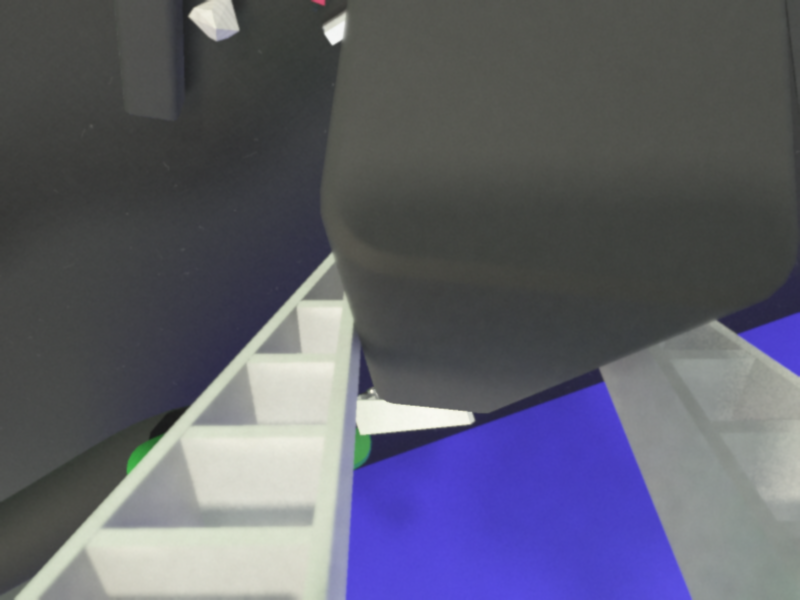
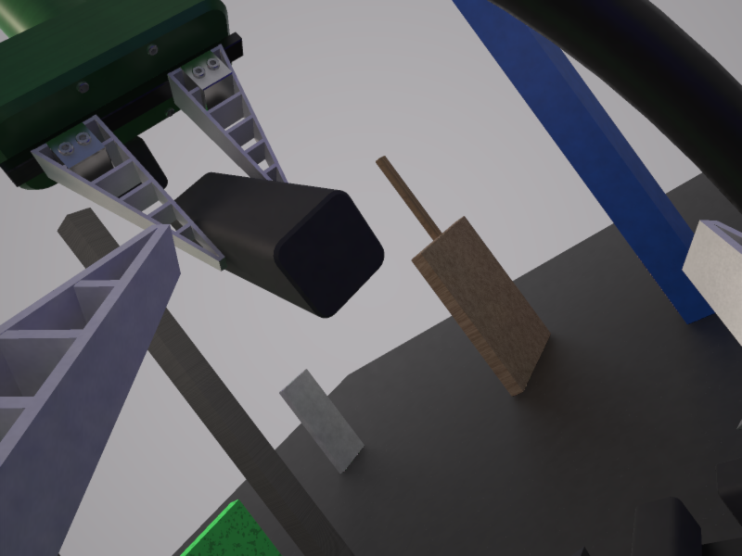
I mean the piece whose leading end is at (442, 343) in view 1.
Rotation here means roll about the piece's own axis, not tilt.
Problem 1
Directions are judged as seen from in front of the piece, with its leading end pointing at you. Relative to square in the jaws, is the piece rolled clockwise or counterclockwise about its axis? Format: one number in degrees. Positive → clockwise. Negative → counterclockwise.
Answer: -6

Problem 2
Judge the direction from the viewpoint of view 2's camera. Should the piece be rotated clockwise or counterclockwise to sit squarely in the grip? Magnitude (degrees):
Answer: Clockwise, 6 degrees

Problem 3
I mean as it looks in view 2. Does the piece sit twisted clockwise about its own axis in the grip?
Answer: No

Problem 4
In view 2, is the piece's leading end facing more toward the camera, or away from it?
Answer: Toward

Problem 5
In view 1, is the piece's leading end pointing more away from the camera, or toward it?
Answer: Away
